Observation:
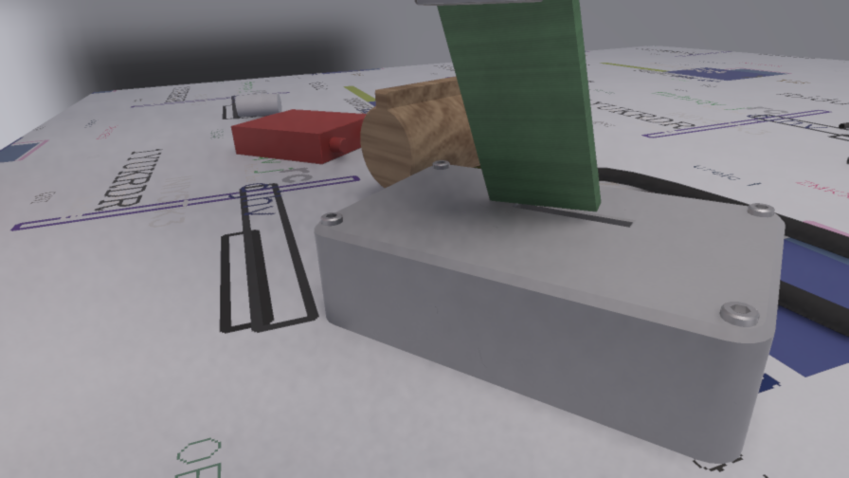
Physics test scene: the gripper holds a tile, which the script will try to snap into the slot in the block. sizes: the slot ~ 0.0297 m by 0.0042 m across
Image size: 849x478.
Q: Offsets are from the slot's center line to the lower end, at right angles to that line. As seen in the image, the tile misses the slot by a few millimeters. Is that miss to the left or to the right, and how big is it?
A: To the left, 7.2 mm
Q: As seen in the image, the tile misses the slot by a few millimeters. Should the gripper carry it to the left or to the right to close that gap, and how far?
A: To the right, 7.2 mm
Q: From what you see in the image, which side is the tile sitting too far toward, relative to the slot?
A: The left
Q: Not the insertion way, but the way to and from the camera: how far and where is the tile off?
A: 1.5 mm too far from the camera
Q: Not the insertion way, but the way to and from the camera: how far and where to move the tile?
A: 1.5 mm closer to the camera
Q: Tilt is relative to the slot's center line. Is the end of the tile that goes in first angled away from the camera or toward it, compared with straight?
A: away
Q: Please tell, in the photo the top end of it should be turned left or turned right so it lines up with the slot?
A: right
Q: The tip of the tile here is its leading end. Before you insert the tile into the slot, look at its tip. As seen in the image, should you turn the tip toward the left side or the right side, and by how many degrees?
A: The left side, 10 degrees
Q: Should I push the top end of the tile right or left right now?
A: Right
